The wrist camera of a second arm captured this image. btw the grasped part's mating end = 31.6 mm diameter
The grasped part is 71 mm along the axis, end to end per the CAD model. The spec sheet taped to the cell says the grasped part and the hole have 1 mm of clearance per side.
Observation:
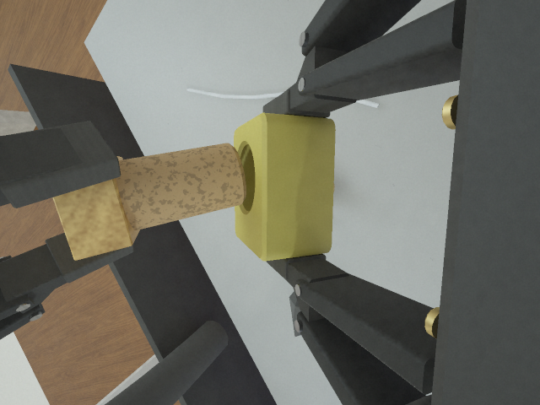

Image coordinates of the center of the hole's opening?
(243, 178)
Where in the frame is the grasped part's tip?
(237, 173)
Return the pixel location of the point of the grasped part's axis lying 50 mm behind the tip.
(130, 195)
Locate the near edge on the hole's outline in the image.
(254, 178)
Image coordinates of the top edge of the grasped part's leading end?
(231, 146)
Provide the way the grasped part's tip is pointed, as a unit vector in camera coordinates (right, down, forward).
[0.92, -0.23, 0.32]
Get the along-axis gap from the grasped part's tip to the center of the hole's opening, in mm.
3 mm
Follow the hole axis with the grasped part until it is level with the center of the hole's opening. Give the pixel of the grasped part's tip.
(242, 173)
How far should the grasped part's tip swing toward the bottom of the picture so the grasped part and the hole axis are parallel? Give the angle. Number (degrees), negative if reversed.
11
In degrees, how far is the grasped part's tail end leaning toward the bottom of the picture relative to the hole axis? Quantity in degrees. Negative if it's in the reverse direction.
11
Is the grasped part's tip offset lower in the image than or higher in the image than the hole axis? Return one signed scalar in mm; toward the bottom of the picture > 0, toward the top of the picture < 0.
-2
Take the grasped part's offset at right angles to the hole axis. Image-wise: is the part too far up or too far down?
Too far up
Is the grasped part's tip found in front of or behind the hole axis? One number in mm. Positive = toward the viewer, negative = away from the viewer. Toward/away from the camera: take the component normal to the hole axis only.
-2
